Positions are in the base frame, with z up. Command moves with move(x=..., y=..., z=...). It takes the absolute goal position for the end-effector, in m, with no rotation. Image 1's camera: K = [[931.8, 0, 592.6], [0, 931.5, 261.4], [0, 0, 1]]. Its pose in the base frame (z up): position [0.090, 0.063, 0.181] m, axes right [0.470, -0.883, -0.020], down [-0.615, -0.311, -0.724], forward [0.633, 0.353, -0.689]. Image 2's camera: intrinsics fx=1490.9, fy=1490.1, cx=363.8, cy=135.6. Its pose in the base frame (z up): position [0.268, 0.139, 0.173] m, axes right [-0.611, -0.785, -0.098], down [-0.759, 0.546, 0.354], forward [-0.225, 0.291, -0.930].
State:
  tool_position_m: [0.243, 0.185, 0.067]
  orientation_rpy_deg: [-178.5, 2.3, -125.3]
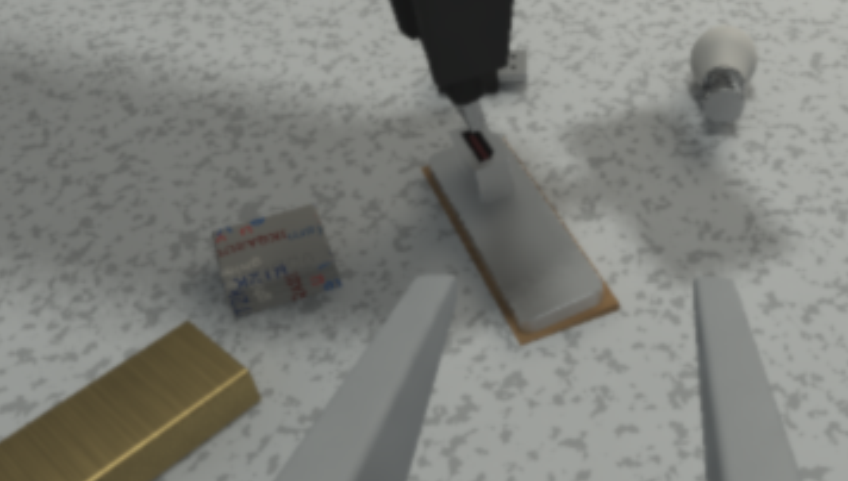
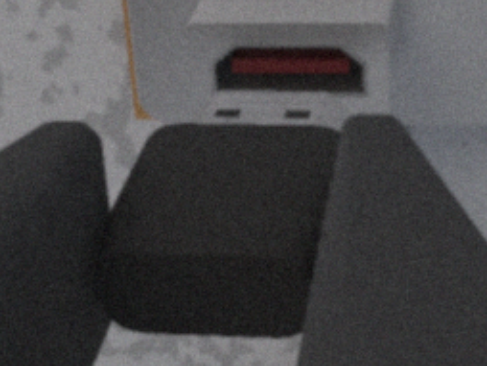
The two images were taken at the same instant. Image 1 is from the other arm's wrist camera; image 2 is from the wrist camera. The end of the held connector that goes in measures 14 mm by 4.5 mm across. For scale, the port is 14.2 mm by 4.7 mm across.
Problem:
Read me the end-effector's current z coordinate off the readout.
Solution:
0.067
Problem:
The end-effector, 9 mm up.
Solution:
move(x=0.243, y=0.185, z=0.076)
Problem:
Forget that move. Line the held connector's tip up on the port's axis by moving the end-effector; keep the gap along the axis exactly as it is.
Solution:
move(x=0.243, y=0.185, z=0.067)
